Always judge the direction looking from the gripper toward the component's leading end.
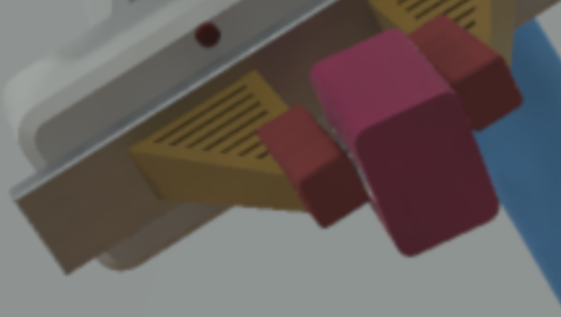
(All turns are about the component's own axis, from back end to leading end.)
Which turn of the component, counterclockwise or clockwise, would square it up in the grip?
clockwise
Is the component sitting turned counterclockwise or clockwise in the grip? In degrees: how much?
counterclockwise, 6°
